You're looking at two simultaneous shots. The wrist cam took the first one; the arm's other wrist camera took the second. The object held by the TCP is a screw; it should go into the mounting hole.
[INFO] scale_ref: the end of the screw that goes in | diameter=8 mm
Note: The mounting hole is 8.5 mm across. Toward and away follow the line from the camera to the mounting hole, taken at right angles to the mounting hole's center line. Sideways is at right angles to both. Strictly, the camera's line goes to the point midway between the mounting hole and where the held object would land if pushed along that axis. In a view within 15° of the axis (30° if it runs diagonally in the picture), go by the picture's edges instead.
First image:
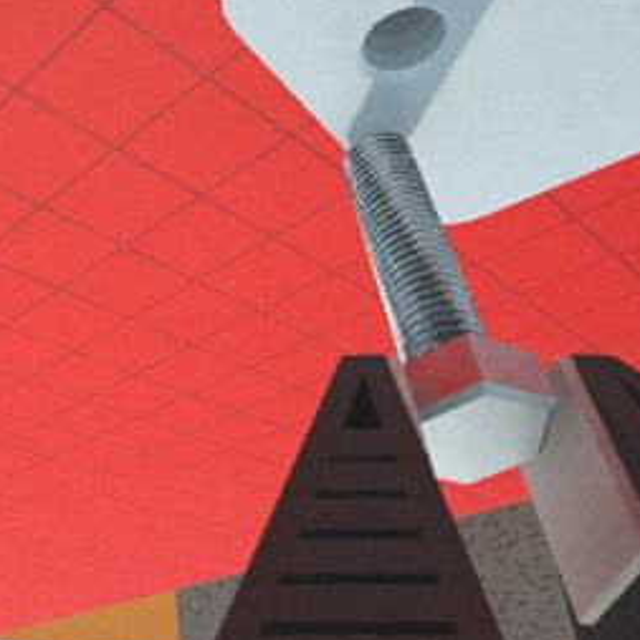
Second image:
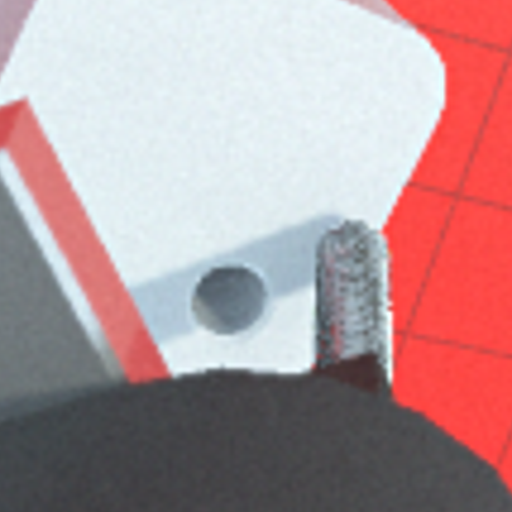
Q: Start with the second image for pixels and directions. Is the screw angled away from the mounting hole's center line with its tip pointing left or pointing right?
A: right

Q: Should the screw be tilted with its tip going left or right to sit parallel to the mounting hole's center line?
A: left

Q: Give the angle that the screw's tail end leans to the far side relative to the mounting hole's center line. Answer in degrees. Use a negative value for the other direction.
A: 1

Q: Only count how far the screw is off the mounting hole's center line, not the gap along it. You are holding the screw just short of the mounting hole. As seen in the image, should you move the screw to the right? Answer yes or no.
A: No

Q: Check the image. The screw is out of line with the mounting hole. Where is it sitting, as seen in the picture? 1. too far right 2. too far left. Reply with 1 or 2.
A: 1

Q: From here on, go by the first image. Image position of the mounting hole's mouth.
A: (405, 46)

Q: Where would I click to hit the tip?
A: (376, 157)

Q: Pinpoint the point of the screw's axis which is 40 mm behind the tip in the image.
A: (467, 419)

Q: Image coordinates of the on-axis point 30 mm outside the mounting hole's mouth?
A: (464, 295)

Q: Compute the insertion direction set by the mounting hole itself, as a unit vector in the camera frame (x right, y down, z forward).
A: [-0.04, -0.91, 0.42]

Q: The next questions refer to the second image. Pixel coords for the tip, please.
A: (353, 248)

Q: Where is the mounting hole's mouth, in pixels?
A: (230, 303)

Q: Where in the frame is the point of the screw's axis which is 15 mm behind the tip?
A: (352, 328)

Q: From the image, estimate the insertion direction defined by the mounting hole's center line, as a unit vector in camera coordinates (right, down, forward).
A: [-0.25, -0.30, 0.92]

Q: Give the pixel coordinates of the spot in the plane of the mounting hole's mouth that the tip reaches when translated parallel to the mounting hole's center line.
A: (347, 240)

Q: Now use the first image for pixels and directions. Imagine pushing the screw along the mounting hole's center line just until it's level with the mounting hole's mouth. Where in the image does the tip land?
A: (373, 142)
